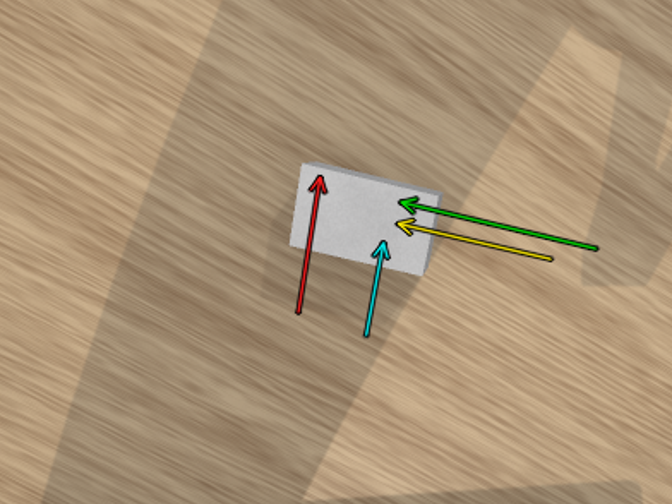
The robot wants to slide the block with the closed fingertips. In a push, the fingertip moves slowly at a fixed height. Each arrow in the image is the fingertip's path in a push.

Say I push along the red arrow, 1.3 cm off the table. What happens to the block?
It slides, and turns clockwise by about 55° (seen from above).

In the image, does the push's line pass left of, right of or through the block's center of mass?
Left of it

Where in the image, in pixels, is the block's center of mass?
[368, 218]

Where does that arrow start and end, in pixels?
From [298, 312] to [320, 177]
